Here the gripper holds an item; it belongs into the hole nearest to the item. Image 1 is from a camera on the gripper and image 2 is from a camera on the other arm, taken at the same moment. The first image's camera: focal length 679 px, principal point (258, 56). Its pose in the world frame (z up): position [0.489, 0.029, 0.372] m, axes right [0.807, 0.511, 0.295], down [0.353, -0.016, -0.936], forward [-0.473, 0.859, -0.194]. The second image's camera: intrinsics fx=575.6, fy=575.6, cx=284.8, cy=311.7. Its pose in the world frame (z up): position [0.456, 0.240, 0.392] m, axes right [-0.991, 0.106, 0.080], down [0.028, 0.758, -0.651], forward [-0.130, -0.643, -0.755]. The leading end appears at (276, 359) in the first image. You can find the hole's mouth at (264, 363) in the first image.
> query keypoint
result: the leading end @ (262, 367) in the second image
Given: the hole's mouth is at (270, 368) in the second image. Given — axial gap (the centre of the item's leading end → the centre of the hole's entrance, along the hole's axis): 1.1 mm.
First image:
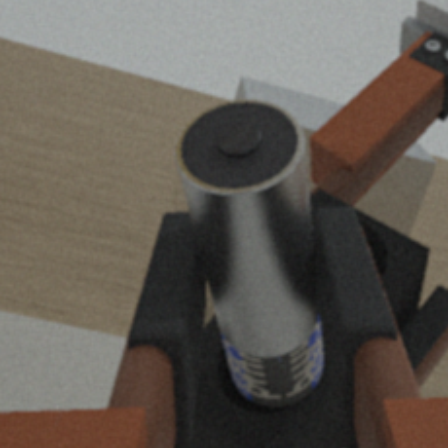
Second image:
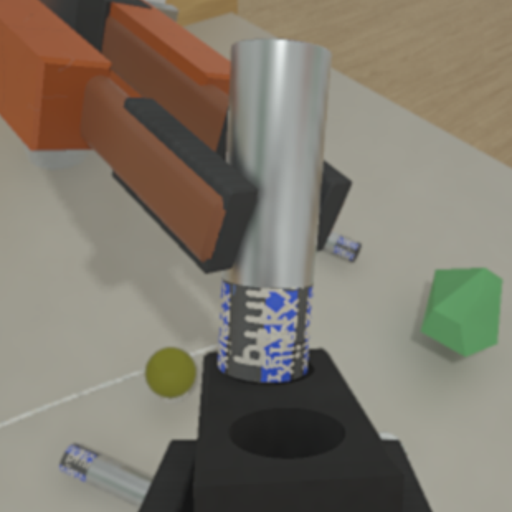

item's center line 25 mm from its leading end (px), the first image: (265, 297)
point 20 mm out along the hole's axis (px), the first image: (259, 320)
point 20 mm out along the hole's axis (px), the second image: (269, 287)
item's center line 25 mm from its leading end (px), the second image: (268, 263)
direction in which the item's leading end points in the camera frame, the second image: [-0.07, 0.97, 0.24]
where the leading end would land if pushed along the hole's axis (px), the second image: (262, 372)
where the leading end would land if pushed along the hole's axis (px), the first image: (276, 361)
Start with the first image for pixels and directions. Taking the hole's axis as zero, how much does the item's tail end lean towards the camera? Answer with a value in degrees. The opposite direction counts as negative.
-3
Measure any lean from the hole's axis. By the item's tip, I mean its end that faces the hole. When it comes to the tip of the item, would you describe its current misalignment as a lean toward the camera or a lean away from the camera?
Toward
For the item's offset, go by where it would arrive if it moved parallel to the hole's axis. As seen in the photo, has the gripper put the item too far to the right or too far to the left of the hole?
It has put it too far to the right.
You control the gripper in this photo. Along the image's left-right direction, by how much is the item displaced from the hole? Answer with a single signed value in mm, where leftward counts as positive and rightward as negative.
-3 mm
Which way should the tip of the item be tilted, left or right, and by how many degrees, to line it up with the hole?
Left, 2 degrees
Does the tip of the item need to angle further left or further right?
Further left
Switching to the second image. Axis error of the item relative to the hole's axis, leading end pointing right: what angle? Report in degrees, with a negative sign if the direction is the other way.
-4
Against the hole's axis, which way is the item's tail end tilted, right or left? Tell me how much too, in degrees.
4° right
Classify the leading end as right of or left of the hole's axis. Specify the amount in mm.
2 mm left
